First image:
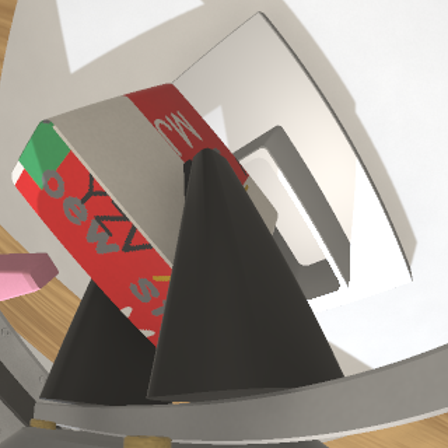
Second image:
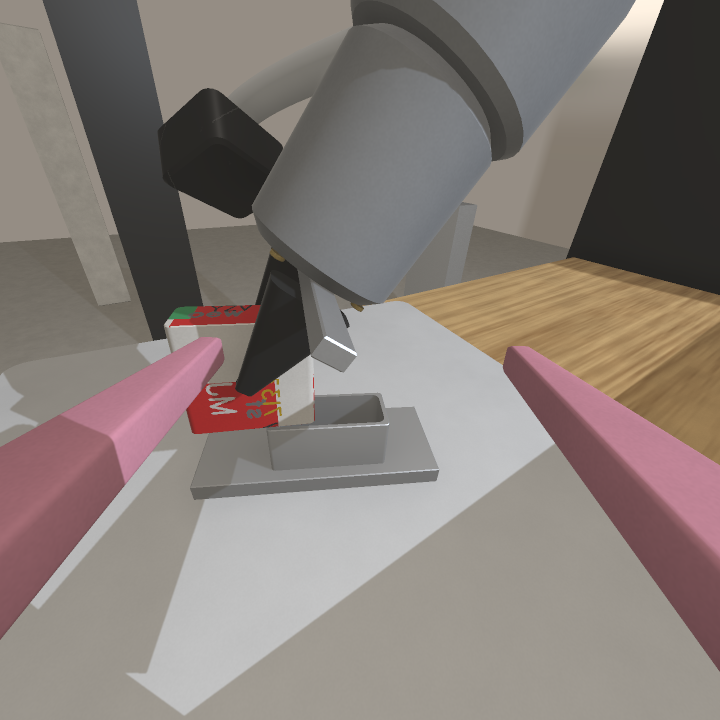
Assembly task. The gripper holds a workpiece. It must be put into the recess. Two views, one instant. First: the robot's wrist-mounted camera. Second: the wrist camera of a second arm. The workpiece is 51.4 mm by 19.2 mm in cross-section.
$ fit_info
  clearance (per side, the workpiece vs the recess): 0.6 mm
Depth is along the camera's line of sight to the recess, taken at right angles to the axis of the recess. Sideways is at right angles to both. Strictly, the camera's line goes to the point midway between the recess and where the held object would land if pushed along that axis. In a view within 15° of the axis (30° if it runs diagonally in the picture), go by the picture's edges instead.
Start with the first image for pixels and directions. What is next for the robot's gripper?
Swing the workpiece's tail end 2° farther from the camera, pivoting on its leading end. Twist it 4° clockwise, as seen from its tail end. Shift the workpiece 31.7 mm right and 9.7 mm farther from the camera. Then guide it straight in.
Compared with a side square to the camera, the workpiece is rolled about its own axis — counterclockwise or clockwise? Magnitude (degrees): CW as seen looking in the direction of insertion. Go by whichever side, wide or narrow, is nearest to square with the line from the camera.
5° clockwise
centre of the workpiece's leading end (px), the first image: (204, 166)
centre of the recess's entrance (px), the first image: (280, 238)
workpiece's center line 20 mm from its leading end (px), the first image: (177, 192)
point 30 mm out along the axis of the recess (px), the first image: (256, 302)
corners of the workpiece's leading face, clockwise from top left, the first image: (169, 79), (282, 217), (233, 244), (129, 120)
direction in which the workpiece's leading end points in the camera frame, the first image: [0.42, -0.45, 0.78]
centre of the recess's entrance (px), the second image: (328, 409)
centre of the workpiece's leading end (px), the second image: (256, 415)
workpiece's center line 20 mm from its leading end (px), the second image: (251, 377)
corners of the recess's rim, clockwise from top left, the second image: (274, 398), (377, 394), (385, 421), (270, 427)
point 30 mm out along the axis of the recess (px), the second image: (328, 357)
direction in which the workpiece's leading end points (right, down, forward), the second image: [-0.05, 0.87, 0.49]
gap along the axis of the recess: 3.9 mm
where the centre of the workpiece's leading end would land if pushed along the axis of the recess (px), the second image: (257, 421)
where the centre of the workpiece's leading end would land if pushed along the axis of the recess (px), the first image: (209, 161)
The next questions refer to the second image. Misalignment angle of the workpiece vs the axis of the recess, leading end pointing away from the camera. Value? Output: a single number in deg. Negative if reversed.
-3
